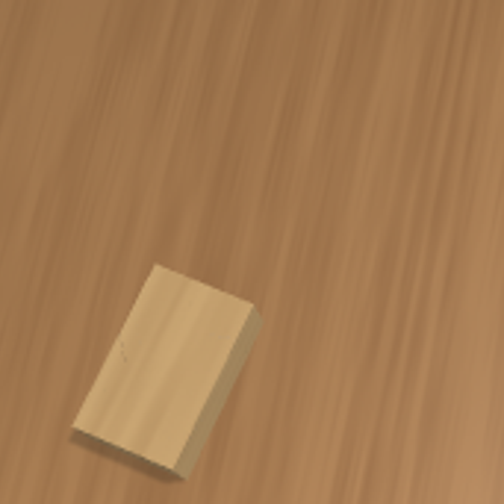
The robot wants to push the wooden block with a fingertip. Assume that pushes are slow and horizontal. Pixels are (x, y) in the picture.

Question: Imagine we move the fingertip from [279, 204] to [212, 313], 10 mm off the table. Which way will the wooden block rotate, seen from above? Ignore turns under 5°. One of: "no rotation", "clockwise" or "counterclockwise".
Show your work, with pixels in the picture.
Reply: In the picture, it goes mostly down.
The center of mass is at [171, 372].
The push's line passes through the center of mass.
Pushing down, through the center of mass, slides it with almost no turn.
Answer: no rotation
